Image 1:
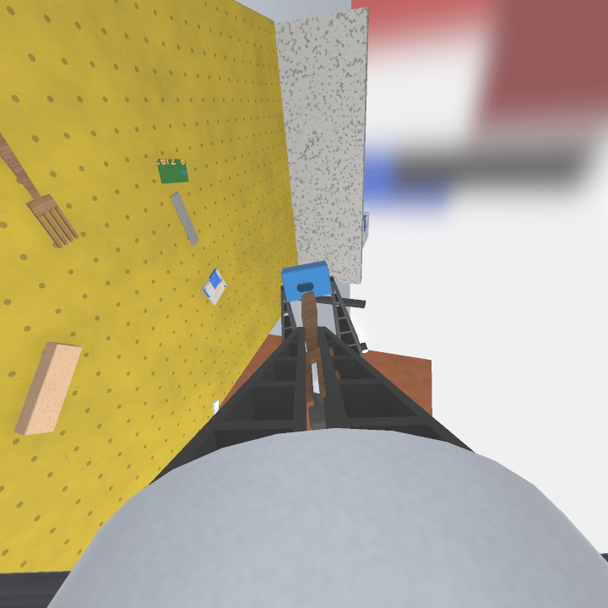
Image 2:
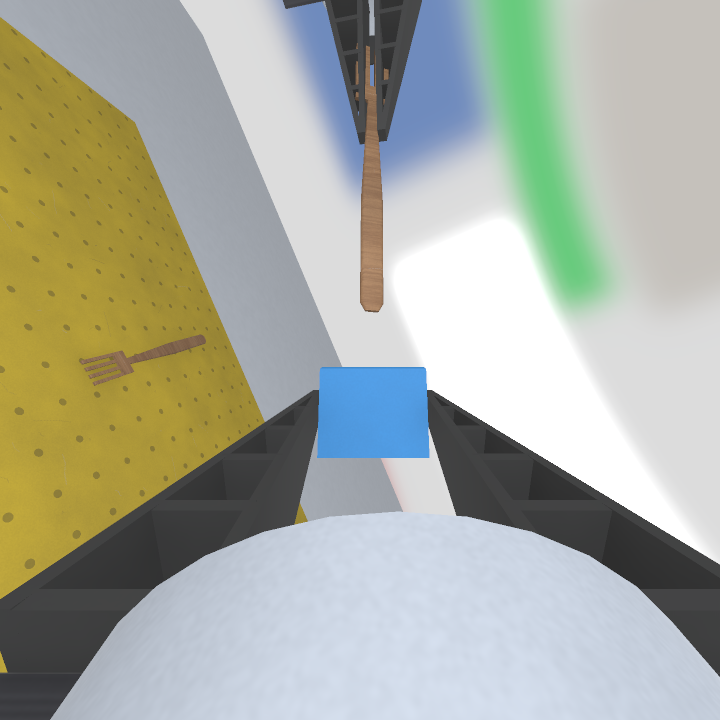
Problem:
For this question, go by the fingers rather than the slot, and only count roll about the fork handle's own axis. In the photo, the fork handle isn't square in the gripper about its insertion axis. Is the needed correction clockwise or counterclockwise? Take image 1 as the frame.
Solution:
Clockwise

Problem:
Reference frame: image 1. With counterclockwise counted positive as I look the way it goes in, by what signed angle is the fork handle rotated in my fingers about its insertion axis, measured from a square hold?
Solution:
24°

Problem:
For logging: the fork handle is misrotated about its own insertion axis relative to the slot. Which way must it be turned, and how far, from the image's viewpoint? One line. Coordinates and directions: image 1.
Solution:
clockwise 15 degrees

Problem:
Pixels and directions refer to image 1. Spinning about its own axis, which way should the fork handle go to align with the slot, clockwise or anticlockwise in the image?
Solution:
It should go clockwise.

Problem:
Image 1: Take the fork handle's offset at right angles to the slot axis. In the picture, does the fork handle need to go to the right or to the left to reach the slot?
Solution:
It needs to go to the left.
